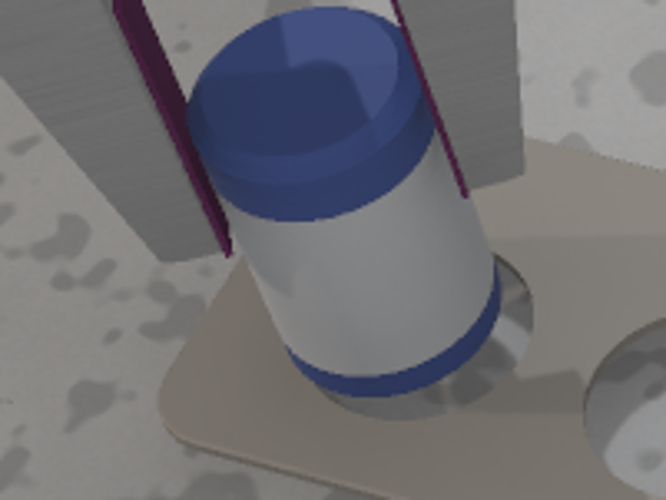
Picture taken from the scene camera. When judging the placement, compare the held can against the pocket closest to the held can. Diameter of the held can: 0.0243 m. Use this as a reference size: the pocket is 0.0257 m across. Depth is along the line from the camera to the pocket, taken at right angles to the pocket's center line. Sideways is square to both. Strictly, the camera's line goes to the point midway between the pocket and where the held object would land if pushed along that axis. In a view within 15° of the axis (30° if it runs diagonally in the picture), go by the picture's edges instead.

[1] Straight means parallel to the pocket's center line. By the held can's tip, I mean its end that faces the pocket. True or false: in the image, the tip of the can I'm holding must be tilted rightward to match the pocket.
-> False
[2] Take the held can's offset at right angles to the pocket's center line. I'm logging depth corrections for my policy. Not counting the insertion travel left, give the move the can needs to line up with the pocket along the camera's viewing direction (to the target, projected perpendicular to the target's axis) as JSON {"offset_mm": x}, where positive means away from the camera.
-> {"offset_mm": -1}
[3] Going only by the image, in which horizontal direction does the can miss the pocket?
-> Leftward
